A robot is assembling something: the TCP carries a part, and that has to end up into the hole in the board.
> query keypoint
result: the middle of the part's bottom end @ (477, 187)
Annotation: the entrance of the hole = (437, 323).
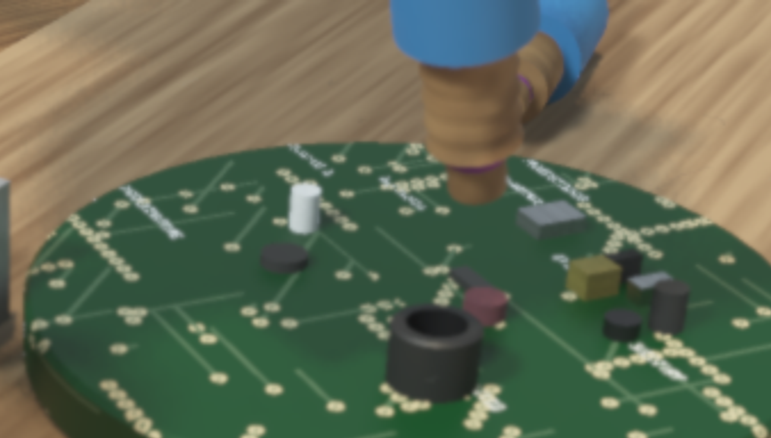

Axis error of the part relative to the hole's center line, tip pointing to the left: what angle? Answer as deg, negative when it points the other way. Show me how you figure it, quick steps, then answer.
Tip at (477, 187)
20 mm back along its center line: (466, 30)
If it were straight, that would be at (497, 12)
The difference has a component of 28.6 px to the left
At about 9.62 px/mm, that's 28.6 / 9.62 = 3.0 mm
Its upper end leans asin(3.0 / 20) = 9° that way, so its tip points to the right
=> -9
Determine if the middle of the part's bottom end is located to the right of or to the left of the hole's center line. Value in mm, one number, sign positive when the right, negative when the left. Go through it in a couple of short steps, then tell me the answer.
Tip at (477, 187), hole at (437, 323)
Gap along the axis ≈ 18.0 mm
Pushed straight in, it lands at (461, 333)
Its miss has a component of 25.6 px to the right
Scale that way ≈ 8.8 px/mm
Offset = 25.6 / 8.8 = 2.9 mm
=> 2.9
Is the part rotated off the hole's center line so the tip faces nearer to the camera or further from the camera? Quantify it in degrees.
further, 13°
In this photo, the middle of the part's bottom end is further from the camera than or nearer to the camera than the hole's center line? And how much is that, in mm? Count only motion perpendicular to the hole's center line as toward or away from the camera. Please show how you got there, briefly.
Tip at (477, 187), hole at (437, 323)
Gap along the axis ≈ 18.0 mm
Pushed straight in, it lands at (461, 333)
Its miss has a component of 8.3 px nearer to the camera
Scale that way ≈ 3.94 px/mm
Offset = 8.3 / 3.94 = 2.1 mm
=> nearer, 2.1 mm
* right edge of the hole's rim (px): (469, 326)
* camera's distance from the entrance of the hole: 27.5 cm
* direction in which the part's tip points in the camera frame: [0.16, 0.71, 0.68]
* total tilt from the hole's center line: 15°
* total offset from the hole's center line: 3.6 mm
